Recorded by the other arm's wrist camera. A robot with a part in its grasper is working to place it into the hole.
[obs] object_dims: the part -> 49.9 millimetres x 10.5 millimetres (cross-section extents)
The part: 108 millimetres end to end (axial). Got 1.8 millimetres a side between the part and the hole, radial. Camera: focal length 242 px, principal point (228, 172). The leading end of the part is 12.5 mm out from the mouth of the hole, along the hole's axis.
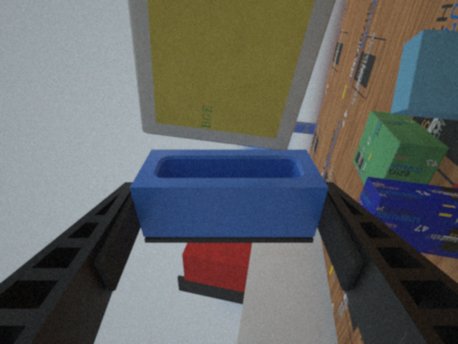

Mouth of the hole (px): (229, 166)
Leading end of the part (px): (216, 135)
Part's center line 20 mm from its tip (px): (222, 78)
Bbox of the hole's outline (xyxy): [158, 156, 301, 176]
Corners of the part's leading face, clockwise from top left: (152, 121), (281, 138), (284, 151), (144, 133)
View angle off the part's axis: 60 degrees
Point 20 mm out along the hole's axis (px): (229, 115)
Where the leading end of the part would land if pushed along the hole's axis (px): (217, 165)
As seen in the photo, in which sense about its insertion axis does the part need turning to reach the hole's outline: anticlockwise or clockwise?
anticlockwise
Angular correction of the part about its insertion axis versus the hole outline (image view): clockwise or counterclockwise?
counterclockwise
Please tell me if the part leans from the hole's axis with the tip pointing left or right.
Left
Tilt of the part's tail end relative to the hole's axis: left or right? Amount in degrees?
7 degrees right
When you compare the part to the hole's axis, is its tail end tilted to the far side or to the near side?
Near side
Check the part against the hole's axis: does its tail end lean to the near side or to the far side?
Near side
